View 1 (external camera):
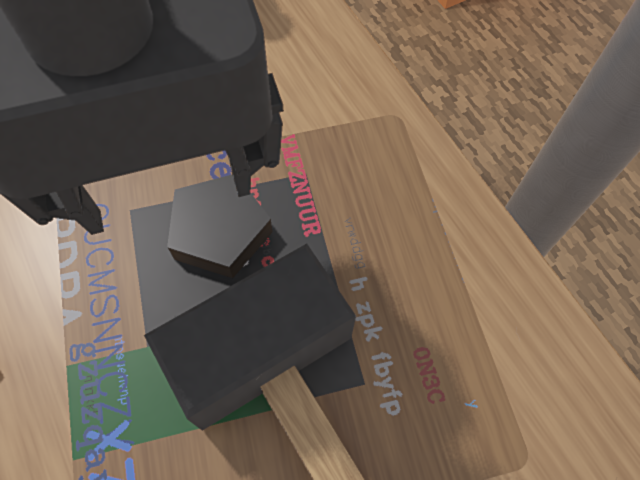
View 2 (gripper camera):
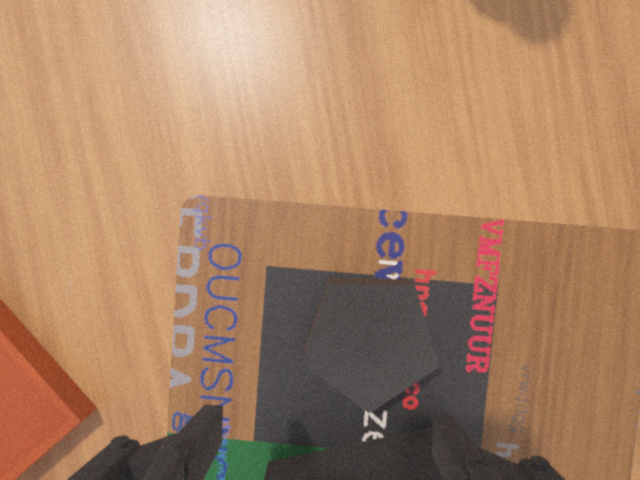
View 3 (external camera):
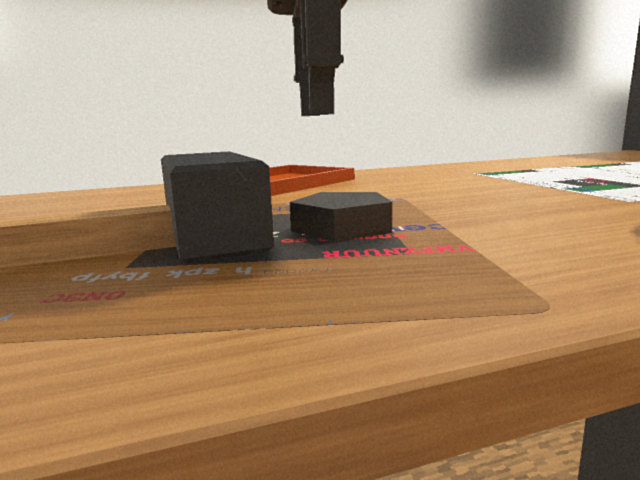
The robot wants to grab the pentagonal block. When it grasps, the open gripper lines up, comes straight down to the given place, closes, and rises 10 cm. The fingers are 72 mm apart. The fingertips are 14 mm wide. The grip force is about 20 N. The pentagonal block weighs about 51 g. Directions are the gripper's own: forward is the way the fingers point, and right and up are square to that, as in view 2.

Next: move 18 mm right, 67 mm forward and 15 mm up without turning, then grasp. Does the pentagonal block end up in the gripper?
Yes.

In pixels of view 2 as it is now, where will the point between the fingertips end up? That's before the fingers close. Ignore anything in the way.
(365, 330)
